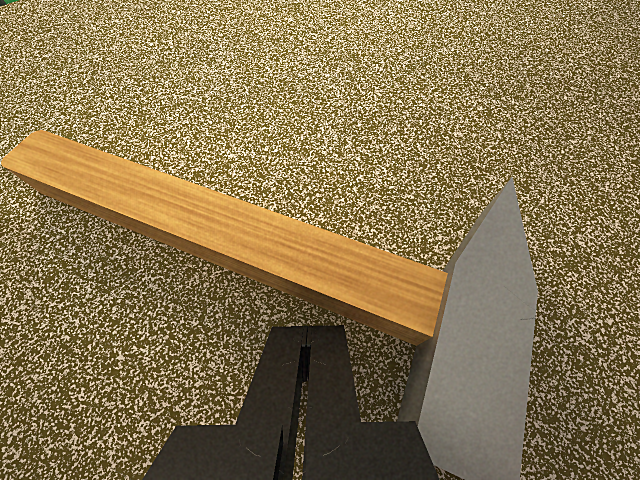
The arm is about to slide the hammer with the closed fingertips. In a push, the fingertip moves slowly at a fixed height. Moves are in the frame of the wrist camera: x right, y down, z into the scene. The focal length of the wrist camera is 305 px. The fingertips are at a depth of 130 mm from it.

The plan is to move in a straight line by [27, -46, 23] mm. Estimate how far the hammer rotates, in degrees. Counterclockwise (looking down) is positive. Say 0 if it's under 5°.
-45
